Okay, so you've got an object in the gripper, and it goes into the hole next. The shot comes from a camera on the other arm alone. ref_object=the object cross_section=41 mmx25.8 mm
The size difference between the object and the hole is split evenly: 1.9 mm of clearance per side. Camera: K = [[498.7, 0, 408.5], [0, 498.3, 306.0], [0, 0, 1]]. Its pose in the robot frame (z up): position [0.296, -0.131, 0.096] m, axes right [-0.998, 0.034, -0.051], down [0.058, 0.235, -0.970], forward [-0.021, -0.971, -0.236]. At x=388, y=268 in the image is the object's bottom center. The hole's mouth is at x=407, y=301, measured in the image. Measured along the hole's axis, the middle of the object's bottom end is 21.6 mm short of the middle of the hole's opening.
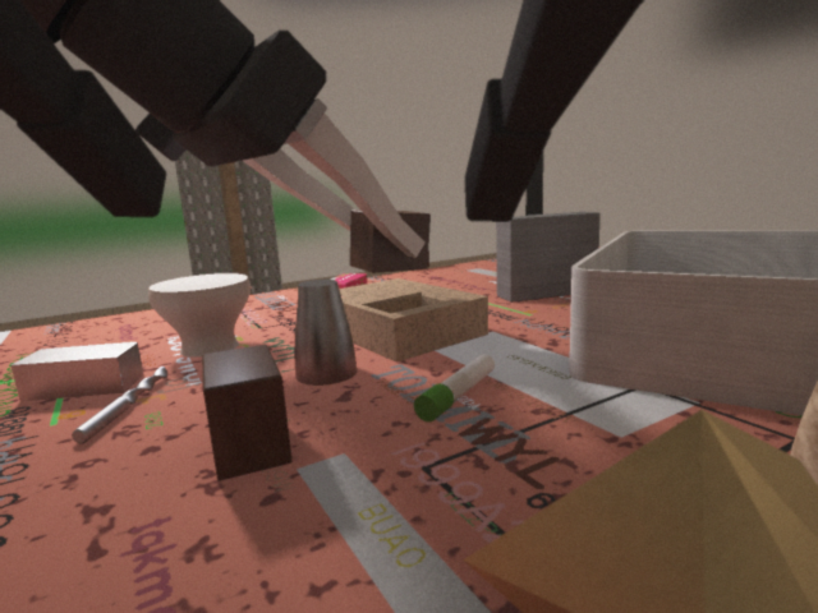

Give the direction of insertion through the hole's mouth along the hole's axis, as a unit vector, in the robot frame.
[0.00, 0.00, -1.00]
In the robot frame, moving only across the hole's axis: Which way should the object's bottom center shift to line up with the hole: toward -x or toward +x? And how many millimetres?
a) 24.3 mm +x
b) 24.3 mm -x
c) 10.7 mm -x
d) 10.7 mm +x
c
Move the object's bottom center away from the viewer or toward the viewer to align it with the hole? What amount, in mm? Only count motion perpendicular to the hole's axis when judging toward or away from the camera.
Can't tell exactly from this view: somewhere between 13.0 mm toward and 2.0 mm away. A closer look or another angle would help.
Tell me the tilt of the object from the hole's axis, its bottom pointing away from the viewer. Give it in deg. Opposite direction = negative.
0
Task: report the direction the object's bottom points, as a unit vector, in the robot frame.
[0.11, 0.00, -0.99]
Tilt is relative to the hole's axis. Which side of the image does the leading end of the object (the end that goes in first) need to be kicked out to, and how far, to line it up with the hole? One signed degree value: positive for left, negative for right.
-6°
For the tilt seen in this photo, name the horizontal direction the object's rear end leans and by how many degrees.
Right, 6°
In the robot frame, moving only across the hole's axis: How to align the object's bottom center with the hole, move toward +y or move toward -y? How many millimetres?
Hard to tell from this view: probably between 11.0 mm -y and 5.0 mm +y. A closer look or another angle would help.
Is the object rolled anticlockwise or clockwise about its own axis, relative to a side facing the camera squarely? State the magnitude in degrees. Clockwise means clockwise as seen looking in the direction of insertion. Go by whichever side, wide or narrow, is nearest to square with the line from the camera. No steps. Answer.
35 deg anticlockwise
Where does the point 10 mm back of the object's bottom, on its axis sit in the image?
x=389, y=252
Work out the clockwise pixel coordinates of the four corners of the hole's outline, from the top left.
x=364, y=304, x=421, y=292, x=450, y=299, x=391, y=312
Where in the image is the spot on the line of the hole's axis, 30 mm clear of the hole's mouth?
x=405, y=254
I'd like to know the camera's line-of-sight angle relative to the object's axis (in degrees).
81
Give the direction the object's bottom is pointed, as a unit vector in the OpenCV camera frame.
[-0.06, 0.97, 0.23]
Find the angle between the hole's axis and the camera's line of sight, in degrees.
77
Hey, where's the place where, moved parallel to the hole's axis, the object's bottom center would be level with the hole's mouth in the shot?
x=390, y=301
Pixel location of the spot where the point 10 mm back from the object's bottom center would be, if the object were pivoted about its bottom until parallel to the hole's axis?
x=387, y=252
